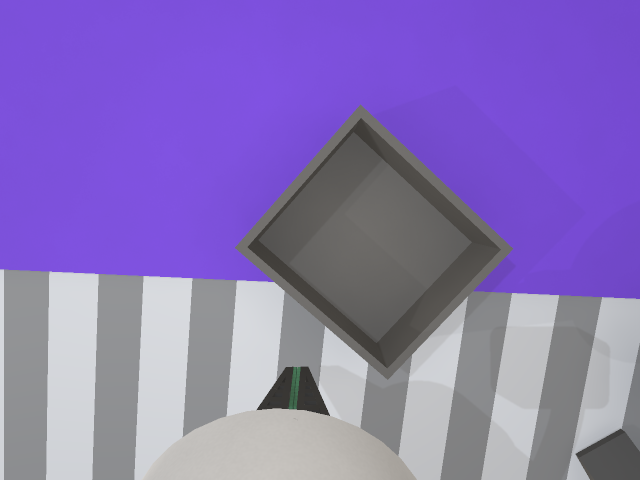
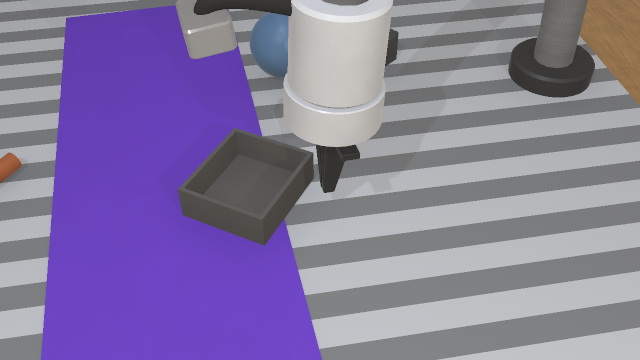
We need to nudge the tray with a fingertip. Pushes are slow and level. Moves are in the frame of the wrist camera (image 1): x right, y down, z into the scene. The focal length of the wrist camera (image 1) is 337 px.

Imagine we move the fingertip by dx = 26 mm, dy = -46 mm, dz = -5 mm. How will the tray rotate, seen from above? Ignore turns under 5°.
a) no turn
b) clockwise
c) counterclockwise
a
